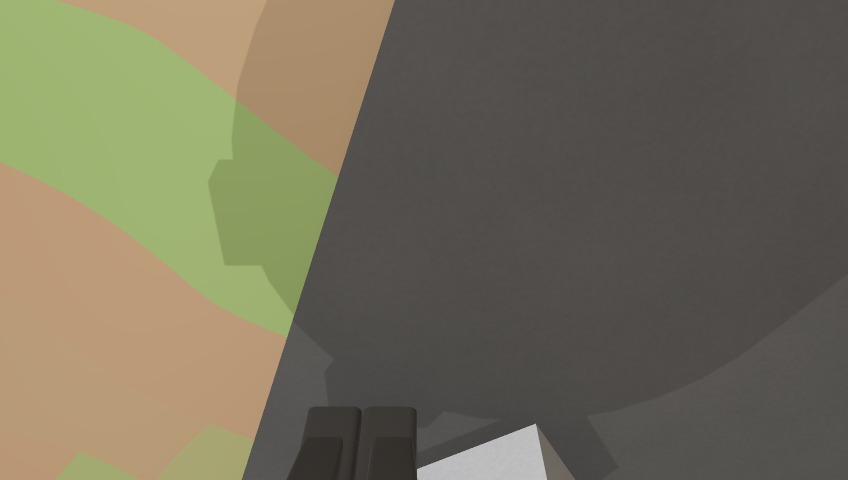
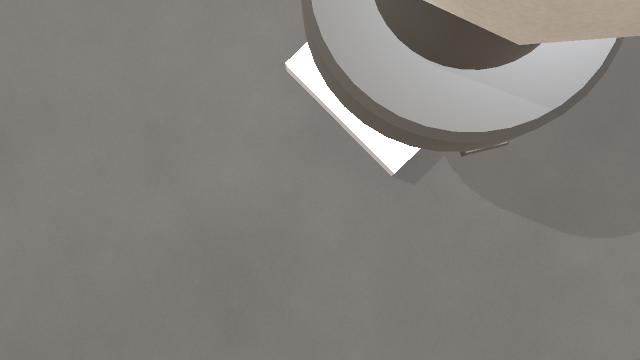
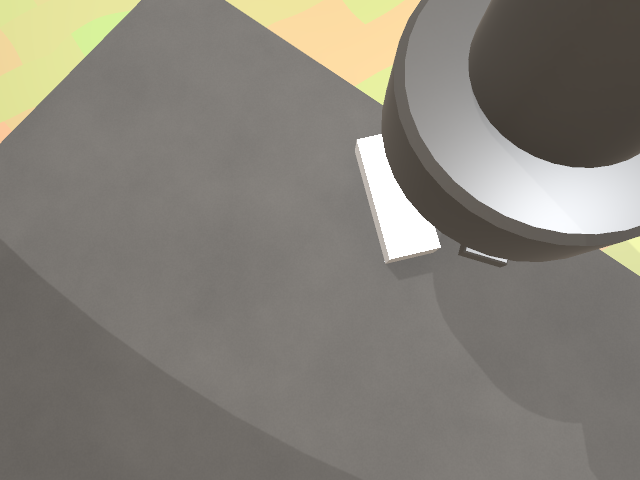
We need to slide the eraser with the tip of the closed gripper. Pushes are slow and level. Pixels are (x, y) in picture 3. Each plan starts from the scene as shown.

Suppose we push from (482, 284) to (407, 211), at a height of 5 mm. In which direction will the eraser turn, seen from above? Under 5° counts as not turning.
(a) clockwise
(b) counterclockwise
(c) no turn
a

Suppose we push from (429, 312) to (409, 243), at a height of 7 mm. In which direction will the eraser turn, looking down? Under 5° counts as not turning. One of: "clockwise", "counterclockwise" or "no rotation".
no rotation

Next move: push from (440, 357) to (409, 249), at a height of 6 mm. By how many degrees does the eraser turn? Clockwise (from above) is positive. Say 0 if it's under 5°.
0

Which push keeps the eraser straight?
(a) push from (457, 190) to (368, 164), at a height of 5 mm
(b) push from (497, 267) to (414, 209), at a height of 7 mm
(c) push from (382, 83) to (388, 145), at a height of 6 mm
(c)
